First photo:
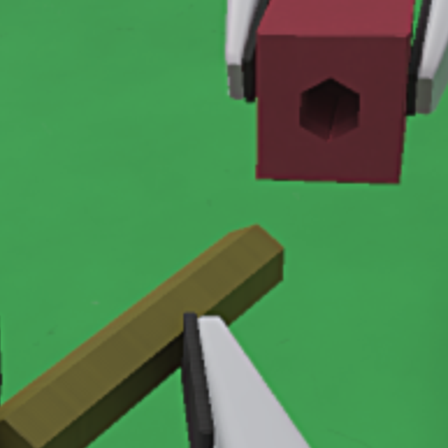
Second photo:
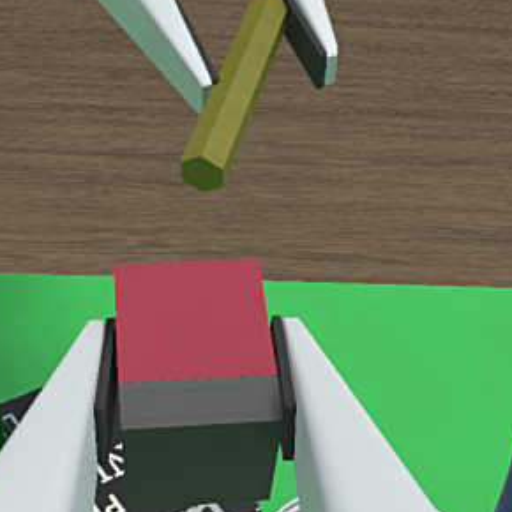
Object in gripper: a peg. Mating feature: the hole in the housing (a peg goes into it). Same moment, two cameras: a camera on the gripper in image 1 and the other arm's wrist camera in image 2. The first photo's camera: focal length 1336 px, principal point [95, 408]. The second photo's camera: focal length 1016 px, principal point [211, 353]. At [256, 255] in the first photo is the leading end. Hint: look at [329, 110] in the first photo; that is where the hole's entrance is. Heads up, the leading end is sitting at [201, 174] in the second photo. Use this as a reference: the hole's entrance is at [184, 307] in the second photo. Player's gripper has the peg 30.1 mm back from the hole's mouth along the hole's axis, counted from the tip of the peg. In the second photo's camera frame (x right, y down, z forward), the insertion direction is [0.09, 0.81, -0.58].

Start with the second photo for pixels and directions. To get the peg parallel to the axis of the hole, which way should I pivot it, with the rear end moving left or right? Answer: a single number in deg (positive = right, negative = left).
-21
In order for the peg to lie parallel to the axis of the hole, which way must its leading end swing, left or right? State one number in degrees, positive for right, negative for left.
21
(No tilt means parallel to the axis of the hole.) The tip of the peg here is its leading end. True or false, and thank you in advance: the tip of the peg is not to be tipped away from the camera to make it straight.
False
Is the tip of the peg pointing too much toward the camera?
Yes
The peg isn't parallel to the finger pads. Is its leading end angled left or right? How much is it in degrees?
35° left
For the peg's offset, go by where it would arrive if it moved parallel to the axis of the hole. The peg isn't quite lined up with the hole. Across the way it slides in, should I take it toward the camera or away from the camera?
toward
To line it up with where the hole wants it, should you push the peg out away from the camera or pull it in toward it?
Pull in
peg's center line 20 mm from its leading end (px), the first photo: [156, 335]
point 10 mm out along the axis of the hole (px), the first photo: [322, 139]
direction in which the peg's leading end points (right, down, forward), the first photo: [0.57, -0.47, 0.68]
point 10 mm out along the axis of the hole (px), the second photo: [179, 250]
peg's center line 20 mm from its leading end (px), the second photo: [235, 93]
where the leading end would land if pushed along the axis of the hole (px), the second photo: [220, 331]
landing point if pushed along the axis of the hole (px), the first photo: [287, 153]
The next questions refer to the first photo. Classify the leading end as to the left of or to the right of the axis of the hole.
left
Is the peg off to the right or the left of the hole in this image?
The left
